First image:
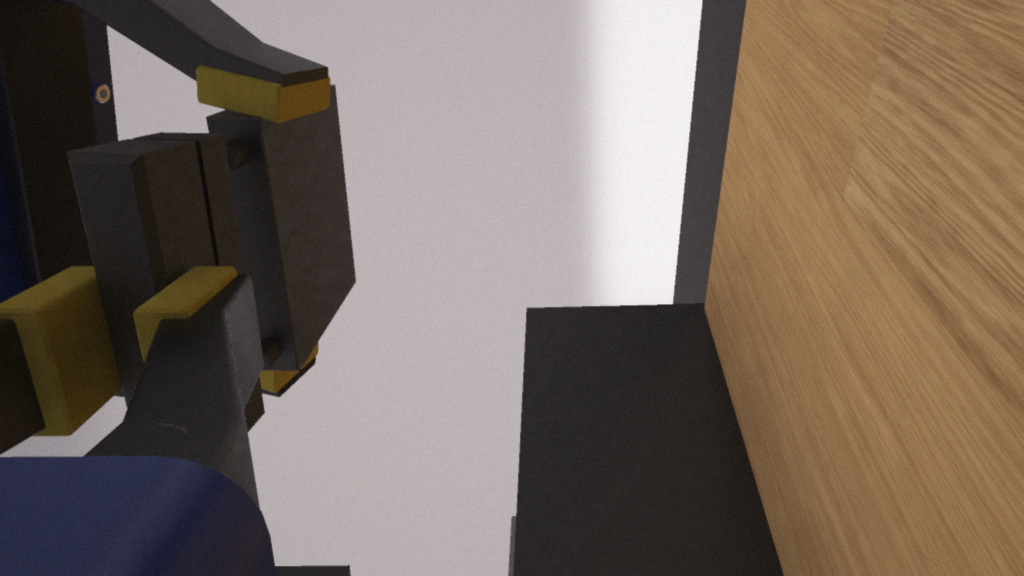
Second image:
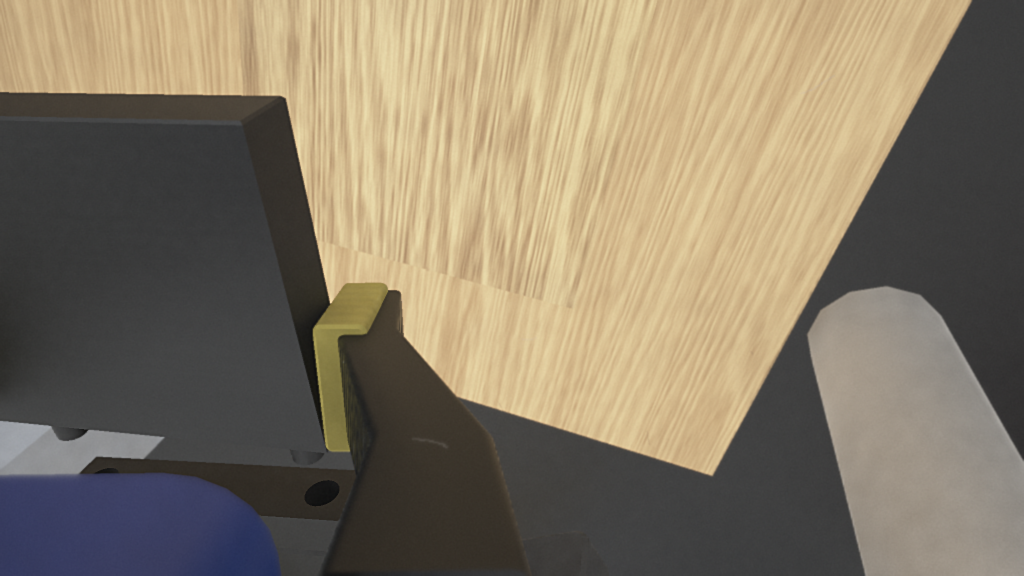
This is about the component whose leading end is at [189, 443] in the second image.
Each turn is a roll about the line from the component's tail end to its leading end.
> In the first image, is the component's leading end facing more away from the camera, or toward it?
toward
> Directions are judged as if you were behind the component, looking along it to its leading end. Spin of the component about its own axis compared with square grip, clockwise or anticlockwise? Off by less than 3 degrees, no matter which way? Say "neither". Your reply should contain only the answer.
clockwise
